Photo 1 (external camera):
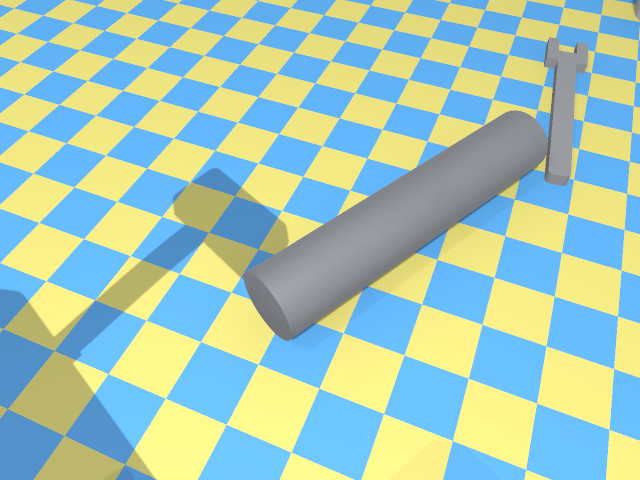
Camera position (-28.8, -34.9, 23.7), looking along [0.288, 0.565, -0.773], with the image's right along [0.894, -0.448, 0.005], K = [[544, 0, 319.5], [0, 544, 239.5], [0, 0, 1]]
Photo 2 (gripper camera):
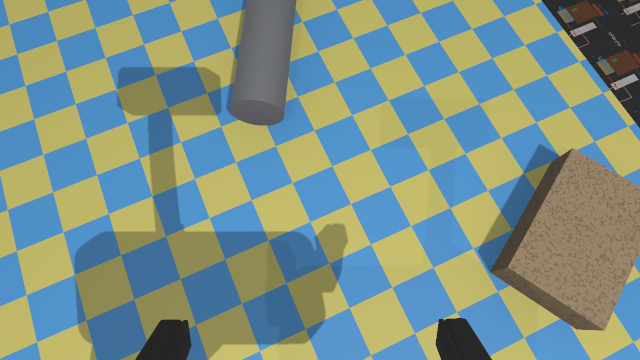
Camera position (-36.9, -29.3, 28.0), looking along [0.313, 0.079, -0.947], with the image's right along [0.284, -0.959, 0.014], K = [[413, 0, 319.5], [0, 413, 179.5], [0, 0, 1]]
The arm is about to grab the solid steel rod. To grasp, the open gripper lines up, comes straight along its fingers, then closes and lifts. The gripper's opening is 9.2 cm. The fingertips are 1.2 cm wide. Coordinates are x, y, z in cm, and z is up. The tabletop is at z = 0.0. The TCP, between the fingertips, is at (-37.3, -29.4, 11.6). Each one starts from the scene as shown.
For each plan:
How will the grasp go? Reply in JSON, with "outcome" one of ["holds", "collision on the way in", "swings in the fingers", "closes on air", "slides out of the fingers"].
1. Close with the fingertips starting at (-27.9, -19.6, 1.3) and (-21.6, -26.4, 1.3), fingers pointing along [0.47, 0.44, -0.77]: {"outcome": "slides out of the fingers"}
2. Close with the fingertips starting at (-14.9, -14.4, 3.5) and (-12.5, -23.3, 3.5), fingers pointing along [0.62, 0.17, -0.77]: {"outcome": "slides out of the fingers"}
